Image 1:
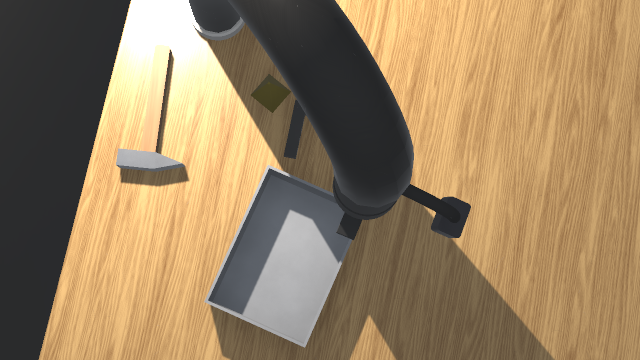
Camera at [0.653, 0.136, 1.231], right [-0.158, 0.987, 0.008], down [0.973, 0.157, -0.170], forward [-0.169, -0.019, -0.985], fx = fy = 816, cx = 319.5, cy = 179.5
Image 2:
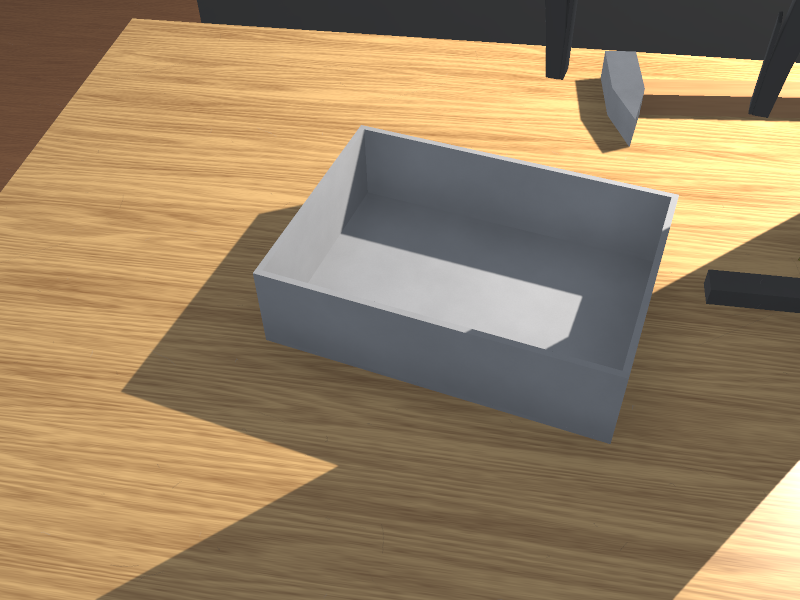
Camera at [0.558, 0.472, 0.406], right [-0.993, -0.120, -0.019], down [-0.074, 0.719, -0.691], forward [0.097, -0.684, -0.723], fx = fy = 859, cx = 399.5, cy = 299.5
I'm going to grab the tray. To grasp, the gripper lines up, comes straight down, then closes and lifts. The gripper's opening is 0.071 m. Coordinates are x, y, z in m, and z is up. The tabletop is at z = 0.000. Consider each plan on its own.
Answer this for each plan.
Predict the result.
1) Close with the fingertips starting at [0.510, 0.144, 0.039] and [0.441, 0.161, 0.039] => It's held firmly, and lifts cleanly.
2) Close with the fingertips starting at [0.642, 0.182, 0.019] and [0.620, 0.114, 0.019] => It's held firmly, and lifts cleanly.
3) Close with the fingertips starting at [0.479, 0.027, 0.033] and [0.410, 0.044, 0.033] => A finger hits the tray on the way in.
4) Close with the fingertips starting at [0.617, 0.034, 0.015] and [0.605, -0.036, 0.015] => It's held firmly, and lifts cleanly.
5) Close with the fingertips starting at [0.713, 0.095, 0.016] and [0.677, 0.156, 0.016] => It slips out as the fingers close.
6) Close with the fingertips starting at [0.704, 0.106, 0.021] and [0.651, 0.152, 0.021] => It slips out as the fingers close.
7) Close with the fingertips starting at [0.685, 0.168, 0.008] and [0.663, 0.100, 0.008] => It's held firmly, and lifts cleanly.
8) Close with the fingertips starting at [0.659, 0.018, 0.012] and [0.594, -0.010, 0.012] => A finger hits the tray on the way in.
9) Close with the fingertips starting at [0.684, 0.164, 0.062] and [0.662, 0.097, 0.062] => The fingers miss it, and close on air.
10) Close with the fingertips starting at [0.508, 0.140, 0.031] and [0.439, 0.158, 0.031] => It's held firmly, and lifts cleanly.
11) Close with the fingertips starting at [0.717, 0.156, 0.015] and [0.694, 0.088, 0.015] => The fingers miss it, and close on air.
